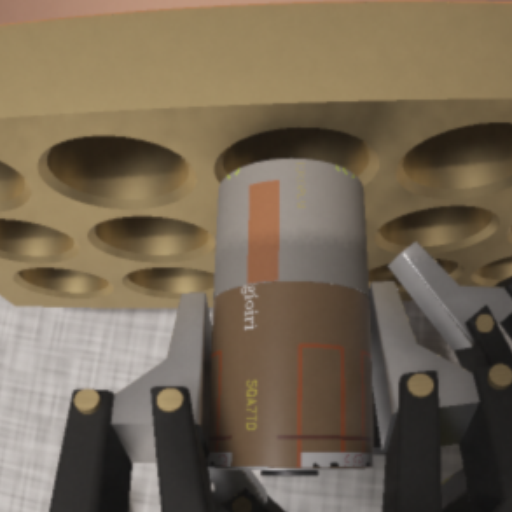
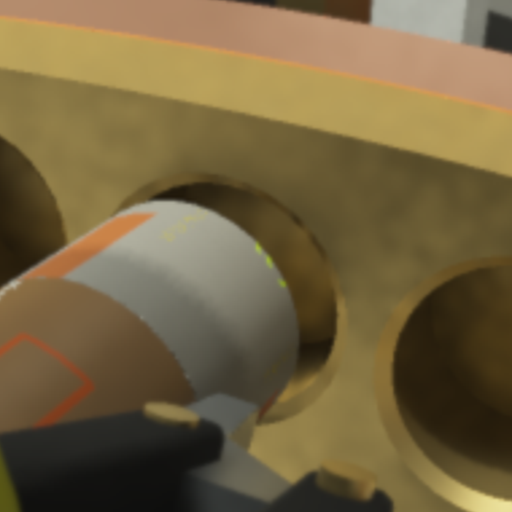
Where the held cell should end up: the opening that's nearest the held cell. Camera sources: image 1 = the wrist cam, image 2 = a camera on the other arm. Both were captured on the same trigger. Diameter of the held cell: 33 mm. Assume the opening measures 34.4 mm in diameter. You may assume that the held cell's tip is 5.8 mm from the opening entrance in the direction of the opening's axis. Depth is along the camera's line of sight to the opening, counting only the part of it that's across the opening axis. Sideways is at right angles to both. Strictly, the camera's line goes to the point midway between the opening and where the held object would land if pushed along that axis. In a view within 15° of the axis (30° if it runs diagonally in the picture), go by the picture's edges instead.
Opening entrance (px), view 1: (296, 170)
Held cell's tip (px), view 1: (291, 192)
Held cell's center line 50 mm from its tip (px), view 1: (290, 416)
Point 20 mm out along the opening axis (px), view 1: (300, 251)
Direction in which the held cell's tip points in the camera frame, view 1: [0.03, -0.89, 0.45]
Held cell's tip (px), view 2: (186, 316)
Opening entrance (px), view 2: (214, 305)
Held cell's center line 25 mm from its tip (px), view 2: (84, 404)
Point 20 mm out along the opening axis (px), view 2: (146, 371)
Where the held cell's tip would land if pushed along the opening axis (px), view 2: (204, 299)
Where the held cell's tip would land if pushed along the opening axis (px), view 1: (290, 169)

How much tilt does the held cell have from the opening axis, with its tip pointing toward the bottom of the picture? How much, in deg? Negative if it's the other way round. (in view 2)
1

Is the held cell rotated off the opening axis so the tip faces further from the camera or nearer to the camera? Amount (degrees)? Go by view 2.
Nearer, 1°

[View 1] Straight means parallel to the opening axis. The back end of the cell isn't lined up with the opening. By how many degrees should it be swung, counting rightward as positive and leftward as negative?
+2°
